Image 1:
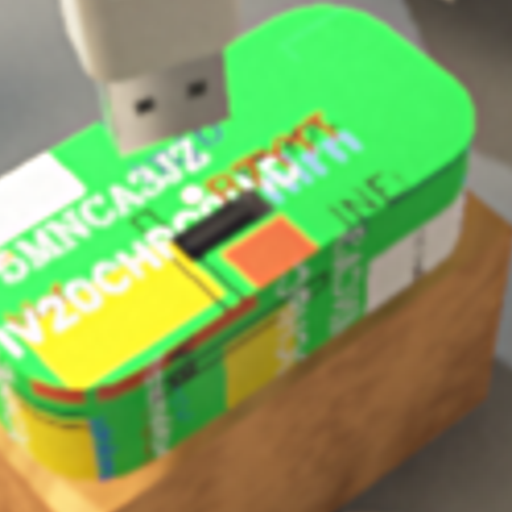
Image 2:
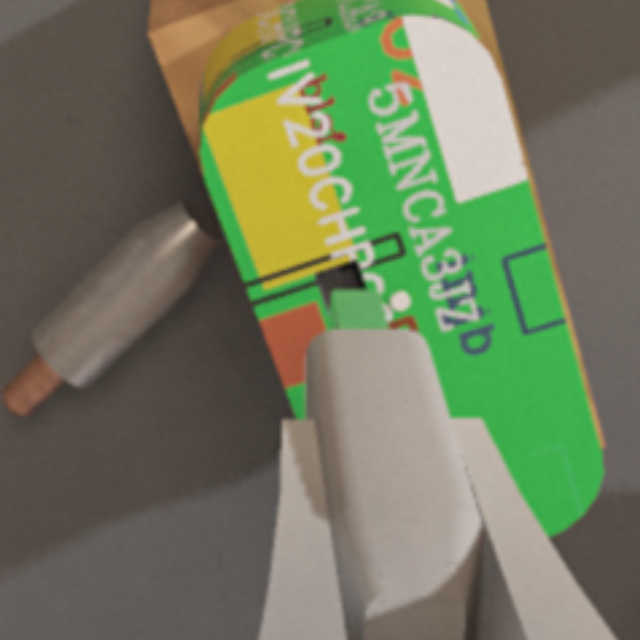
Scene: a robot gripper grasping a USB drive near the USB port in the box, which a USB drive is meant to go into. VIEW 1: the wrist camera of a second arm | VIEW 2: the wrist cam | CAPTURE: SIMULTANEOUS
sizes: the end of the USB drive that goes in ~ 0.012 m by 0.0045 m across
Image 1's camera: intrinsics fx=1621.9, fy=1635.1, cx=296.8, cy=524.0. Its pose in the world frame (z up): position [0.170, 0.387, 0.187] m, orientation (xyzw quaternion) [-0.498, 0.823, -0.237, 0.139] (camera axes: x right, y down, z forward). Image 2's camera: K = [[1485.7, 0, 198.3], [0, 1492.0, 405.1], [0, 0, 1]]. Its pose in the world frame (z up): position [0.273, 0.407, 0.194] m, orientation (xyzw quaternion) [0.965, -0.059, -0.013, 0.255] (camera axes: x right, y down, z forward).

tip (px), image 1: (169, 124)
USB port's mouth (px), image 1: (222, 224)
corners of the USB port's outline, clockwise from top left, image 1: (165, 239), (251, 184), (279, 209), (192, 265)
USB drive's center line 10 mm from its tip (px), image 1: (158, 47)
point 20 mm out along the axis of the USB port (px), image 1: (215, 85)
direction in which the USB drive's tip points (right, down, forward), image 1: [0.04, 0.50, 0.87]
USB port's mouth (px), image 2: (352, 315)
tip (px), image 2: (353, 349)
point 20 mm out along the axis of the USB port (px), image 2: (372, 410)
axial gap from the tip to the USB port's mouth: 18.6 mm
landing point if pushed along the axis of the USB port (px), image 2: (335, 266)
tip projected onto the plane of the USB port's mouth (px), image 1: (179, 251)

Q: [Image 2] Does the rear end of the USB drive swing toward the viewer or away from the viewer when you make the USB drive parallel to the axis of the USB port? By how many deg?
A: 3° away

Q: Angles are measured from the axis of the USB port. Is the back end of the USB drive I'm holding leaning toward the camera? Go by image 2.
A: Yes.

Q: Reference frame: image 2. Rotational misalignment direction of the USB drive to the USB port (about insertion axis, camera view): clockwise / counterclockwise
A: clockwise

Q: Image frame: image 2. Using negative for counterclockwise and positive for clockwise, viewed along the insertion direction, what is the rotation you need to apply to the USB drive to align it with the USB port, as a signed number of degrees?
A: -19°

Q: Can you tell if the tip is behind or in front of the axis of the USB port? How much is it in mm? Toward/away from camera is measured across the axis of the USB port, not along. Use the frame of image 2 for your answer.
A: 6.0 mm in front

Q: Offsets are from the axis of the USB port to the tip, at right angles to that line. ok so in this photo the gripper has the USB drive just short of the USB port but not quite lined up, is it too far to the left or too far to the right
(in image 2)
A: too far to the left

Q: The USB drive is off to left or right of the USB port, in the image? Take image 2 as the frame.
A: Left

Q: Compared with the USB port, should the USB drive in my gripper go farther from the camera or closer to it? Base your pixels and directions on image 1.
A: It should go farther from the camera.

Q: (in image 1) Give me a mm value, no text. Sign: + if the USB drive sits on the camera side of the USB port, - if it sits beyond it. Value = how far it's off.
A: 3.5
